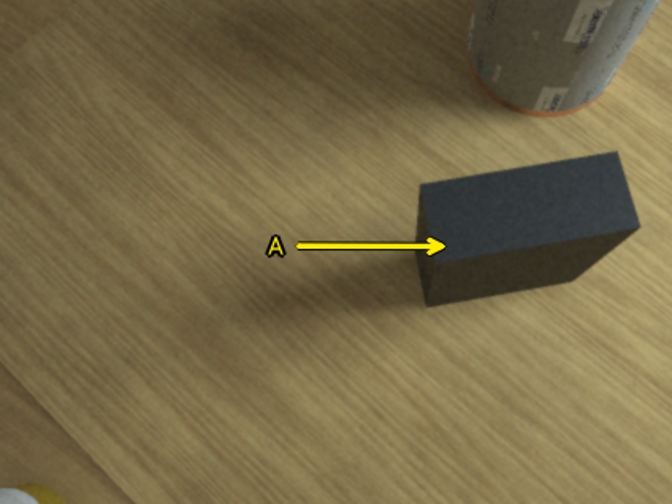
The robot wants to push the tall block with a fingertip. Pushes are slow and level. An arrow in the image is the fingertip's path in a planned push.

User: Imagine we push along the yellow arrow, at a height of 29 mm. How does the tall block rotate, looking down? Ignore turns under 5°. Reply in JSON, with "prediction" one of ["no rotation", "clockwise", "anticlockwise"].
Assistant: {"prediction": "no rotation"}
